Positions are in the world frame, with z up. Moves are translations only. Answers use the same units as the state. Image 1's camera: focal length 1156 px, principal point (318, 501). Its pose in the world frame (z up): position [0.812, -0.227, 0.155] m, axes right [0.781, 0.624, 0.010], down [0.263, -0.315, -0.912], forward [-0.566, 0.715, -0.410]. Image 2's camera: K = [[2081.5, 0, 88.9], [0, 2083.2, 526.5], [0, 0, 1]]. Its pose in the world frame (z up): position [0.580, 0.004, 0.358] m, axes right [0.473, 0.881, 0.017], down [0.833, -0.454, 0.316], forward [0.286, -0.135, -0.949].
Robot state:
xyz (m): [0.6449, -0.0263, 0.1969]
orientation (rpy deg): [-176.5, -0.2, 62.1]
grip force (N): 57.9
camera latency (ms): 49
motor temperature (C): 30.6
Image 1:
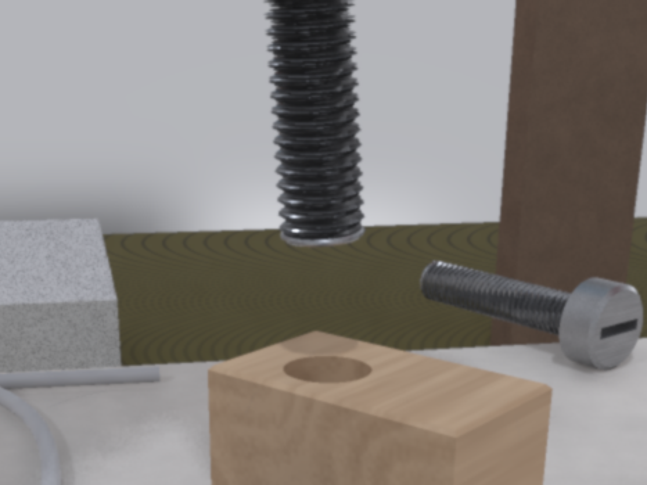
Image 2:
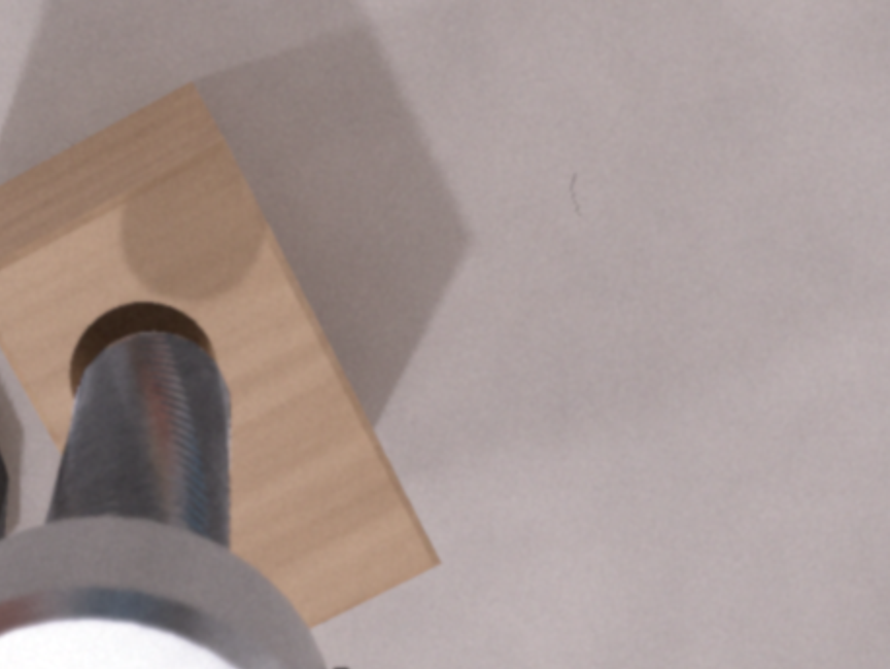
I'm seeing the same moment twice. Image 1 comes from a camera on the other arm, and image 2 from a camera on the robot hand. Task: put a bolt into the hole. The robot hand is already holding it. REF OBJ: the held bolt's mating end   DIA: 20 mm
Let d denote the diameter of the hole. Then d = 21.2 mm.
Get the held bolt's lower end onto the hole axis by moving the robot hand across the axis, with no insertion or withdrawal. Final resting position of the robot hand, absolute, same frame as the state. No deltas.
[0.6483, -0.0282, 0.1969]
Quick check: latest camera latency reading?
49 ms
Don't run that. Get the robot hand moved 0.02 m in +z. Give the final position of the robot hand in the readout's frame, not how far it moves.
[0.6449, -0.0263, 0.2169]
